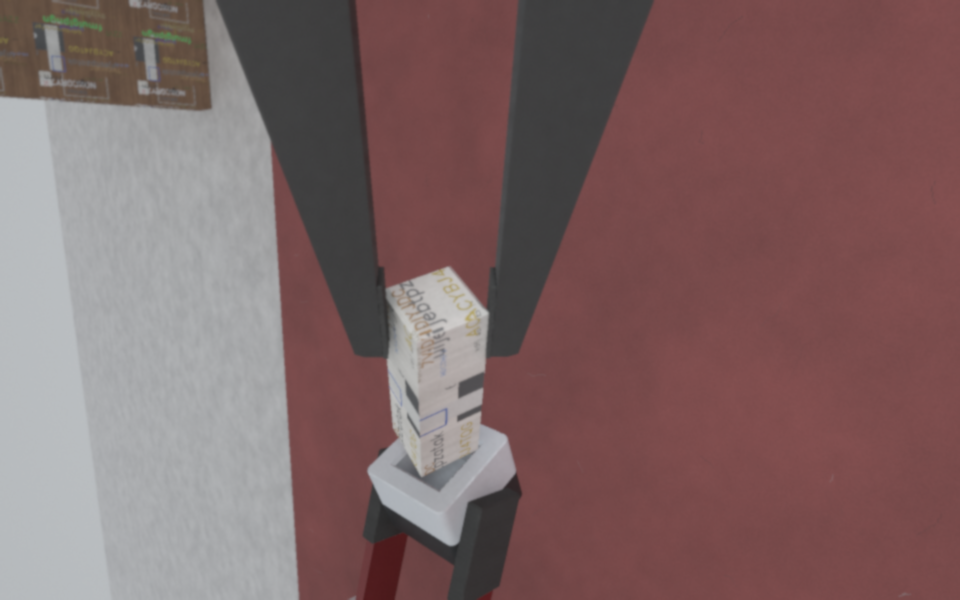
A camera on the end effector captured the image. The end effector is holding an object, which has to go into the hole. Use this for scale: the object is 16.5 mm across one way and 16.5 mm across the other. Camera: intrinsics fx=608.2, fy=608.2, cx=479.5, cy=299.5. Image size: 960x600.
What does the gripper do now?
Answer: Swing the object's tail end 10.7° to the left and 14.8° further from the camera, pivoting on its tip. Turn it 21.0° anticlockwise, as seen from its tail end. Move the object 0.7 mm to the left and 1.6 mm further from the camera. Then guide it straight in.
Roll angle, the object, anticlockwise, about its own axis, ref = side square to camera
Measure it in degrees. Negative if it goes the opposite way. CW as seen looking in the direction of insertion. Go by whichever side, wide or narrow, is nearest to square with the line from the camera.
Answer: 27.8
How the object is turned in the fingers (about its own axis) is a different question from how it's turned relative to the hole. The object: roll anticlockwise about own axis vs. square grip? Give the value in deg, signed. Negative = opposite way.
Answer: 28.1
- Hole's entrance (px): (436, 453)
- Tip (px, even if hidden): (435, 441)
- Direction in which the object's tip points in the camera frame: [-0.05, 0.71, 0.70]
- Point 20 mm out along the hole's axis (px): (417, 400)
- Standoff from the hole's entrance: 6.1 mm
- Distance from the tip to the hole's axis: 1.8 mm
